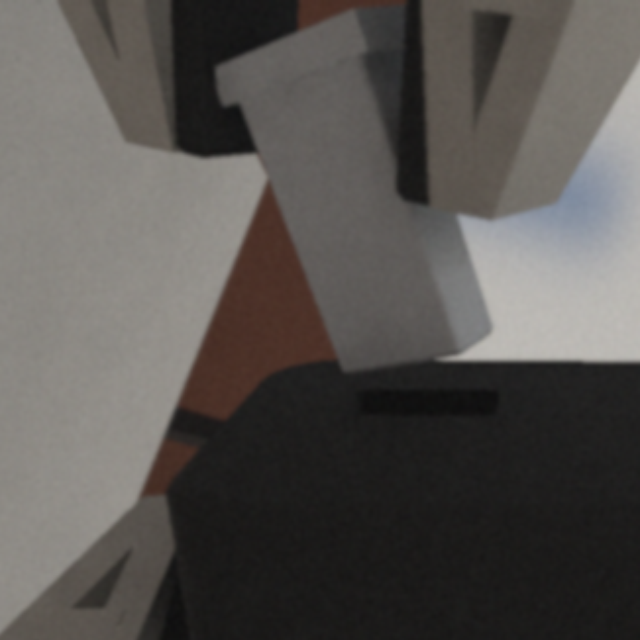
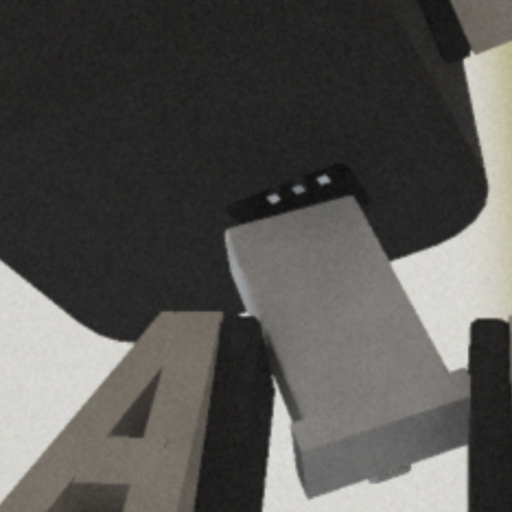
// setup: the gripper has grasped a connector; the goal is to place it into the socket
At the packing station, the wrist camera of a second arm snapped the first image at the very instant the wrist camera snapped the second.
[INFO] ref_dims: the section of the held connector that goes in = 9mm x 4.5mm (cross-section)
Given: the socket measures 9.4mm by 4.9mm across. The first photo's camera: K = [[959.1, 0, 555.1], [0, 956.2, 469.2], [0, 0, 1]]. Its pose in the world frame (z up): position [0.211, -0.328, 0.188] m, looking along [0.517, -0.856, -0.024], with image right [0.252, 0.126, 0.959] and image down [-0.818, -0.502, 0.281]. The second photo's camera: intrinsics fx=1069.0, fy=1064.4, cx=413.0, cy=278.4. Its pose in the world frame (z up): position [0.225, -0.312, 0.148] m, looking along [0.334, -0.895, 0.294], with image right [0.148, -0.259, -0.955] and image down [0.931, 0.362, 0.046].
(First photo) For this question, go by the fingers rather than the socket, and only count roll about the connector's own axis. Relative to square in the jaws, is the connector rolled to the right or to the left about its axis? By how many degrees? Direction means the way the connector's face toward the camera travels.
1° left
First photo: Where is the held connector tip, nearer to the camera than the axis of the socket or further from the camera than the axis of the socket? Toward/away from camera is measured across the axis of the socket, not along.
Nearer
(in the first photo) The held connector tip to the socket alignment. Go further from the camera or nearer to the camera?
Further
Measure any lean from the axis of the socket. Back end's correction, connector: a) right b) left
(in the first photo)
a
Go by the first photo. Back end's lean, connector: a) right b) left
b
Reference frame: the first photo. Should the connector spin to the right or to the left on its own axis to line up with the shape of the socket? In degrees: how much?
25° right
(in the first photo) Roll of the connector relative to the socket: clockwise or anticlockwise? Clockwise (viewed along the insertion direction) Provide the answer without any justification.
Clockwise
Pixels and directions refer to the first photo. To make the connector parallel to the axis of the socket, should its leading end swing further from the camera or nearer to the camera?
Further
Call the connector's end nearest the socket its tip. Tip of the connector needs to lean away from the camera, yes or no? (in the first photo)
Yes
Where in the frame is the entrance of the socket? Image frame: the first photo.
(424, 402)
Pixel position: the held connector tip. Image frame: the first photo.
(419, 354)
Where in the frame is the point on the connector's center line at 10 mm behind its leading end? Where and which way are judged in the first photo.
(362, 192)
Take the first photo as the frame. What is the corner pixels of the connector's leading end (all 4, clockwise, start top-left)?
(342, 377), (382, 352), (497, 331), (461, 356)
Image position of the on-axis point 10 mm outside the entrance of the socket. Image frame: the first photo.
(415, 244)
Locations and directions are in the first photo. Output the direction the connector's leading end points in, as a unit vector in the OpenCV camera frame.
[0.28, 0.90, 0.34]
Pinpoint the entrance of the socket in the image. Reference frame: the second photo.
(299, 205)
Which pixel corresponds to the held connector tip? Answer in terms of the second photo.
(291, 233)
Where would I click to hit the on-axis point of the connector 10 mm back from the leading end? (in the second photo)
(341, 339)
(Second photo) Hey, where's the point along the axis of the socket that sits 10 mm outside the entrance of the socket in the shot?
(305, 319)
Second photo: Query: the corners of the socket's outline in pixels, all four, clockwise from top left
(222, 206), (344, 160), (374, 203), (258, 246)
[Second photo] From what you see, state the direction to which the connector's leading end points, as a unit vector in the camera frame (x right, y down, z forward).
[-0.38, -0.68, 0.62]
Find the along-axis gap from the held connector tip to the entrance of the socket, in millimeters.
3.6
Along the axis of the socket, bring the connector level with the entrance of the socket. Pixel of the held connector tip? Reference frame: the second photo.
(289, 194)
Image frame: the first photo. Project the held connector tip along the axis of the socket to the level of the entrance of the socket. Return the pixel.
(422, 409)
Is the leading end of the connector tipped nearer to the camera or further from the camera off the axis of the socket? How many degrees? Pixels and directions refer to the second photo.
5° further
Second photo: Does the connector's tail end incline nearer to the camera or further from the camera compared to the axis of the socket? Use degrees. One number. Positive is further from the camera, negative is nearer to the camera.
-5
